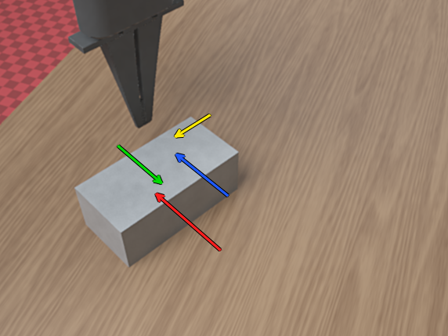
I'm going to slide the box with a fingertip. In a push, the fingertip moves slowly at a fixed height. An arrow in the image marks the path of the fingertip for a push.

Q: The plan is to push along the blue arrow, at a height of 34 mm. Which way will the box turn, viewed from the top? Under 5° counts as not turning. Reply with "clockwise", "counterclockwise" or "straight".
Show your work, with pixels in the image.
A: The push goes from (227, 195) to (176, 154).
In the image, it goes mostly left.
The center of mass is at (161, 188). Projected to the push's height, it's at (160, 181).
The push's line passes above the center of mass.
Pushing left, above the center of mass, turns it counterclockwise.
Answer: counterclockwise
